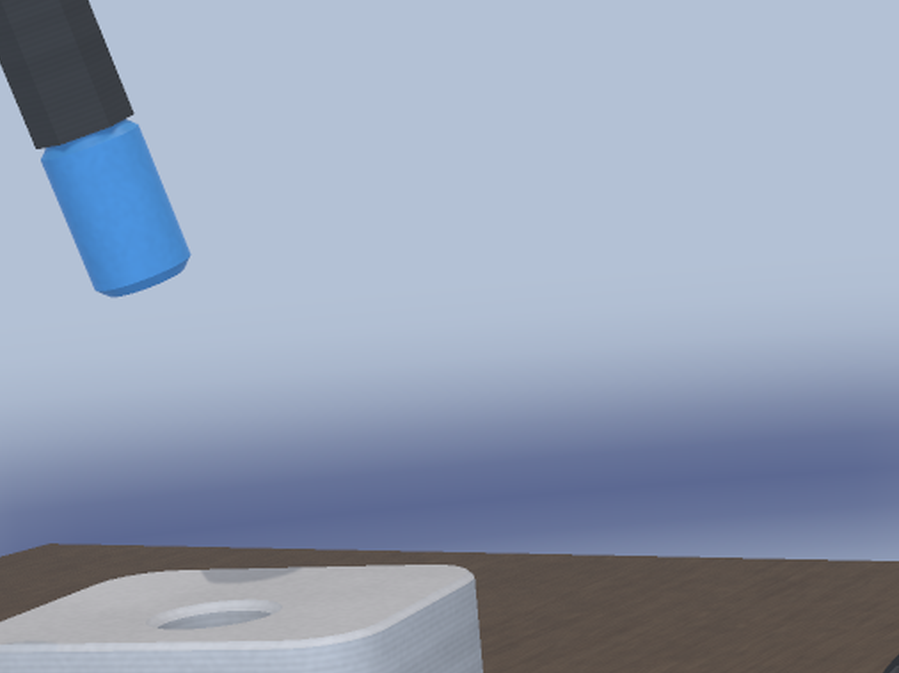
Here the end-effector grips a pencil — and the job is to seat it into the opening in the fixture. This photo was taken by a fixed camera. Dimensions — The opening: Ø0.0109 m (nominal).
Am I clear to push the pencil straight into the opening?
Not yet. Swing the pencil's rear end 16° right and 7° away from the camera, pivoting on its bottom. Move the pencil 3.0 mm right and 3.0 mm away from the camera. Then guide it straight in.
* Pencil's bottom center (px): [147, 282]
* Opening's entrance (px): [214, 614]
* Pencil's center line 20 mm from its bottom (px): [61, 74]
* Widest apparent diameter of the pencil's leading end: 80 px
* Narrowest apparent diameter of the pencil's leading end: 12 px
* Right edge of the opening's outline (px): [273, 607]
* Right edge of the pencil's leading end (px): [184, 268]
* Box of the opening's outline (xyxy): [155, 601, 272, 627]
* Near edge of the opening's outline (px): [215, 625]
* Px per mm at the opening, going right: 10.9
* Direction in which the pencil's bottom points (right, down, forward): [0.31, 0.91, 0.27]
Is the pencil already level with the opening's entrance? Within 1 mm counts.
No
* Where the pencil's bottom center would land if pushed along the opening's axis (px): [181, 624]
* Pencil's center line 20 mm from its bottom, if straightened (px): [124, 61]
